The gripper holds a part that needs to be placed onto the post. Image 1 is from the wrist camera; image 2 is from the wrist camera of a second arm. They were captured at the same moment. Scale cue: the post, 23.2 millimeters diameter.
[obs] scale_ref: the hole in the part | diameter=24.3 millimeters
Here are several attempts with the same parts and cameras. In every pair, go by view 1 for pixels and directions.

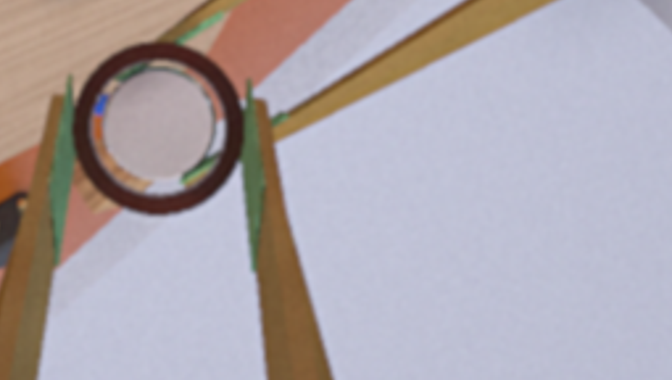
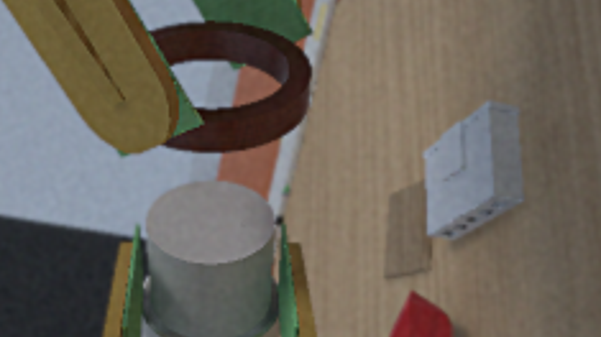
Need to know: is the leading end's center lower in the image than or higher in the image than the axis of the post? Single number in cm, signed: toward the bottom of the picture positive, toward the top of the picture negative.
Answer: 0.00
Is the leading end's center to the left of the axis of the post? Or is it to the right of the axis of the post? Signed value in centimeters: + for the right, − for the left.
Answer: 0.00
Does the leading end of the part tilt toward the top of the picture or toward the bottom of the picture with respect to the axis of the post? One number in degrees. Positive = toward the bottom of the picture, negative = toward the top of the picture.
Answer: 0

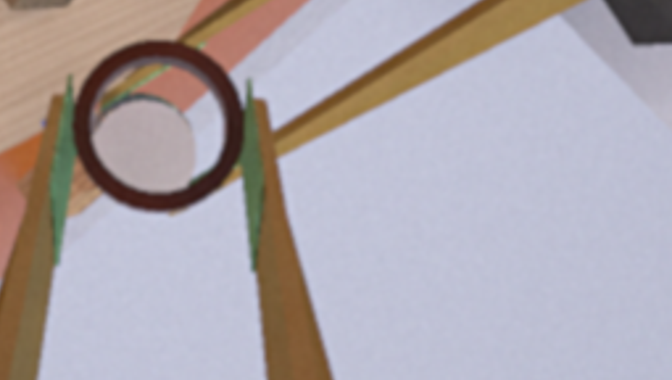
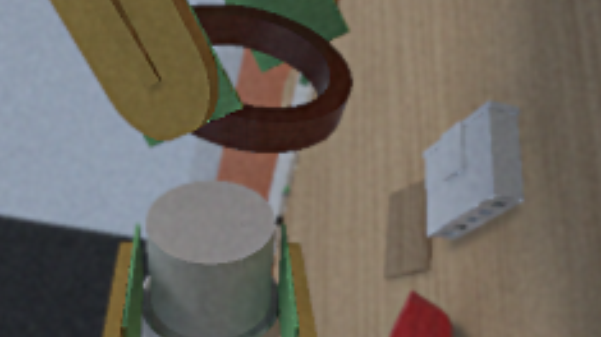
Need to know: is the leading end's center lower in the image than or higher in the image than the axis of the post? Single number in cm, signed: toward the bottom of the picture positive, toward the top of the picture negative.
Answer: -0.61
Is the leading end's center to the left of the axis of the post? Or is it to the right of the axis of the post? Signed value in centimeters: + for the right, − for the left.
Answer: 0.06
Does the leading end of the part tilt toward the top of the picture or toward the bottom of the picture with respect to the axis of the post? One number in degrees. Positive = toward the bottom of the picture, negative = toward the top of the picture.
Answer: 11

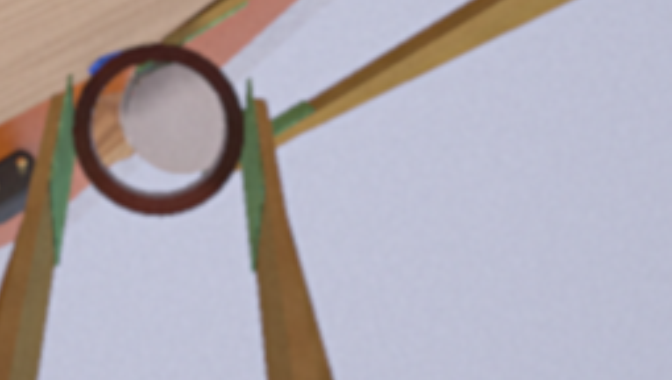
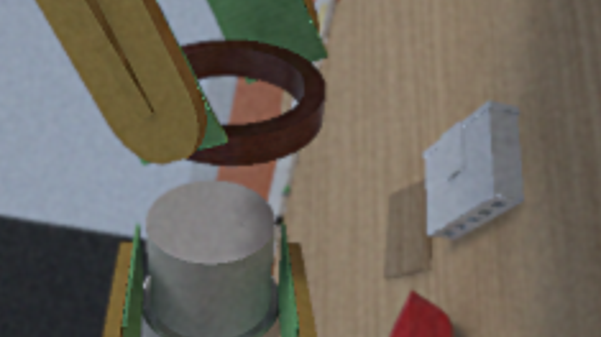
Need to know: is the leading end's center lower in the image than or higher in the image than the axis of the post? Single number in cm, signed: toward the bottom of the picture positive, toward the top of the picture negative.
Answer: -0.05
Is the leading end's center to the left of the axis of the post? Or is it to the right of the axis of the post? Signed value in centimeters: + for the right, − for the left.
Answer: -0.53
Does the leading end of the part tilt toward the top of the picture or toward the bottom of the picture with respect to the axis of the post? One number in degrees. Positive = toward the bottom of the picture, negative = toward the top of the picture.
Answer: 0
